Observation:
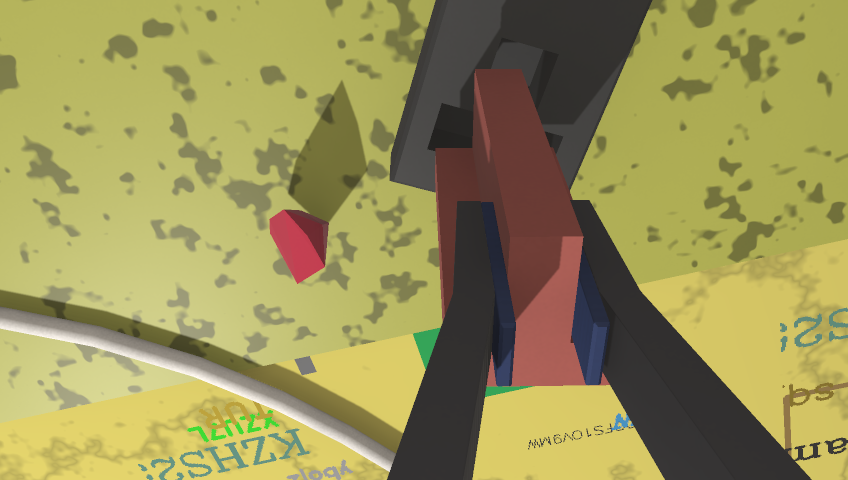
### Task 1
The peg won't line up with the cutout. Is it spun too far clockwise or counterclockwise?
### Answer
It's spun 16° too far counterclockwise.
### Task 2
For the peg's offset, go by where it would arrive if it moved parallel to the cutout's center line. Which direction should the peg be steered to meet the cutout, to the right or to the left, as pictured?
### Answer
It should be steered to the right.
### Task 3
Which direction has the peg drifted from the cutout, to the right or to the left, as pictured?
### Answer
It has drifted to the left.
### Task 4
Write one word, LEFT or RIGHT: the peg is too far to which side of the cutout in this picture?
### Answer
LEFT
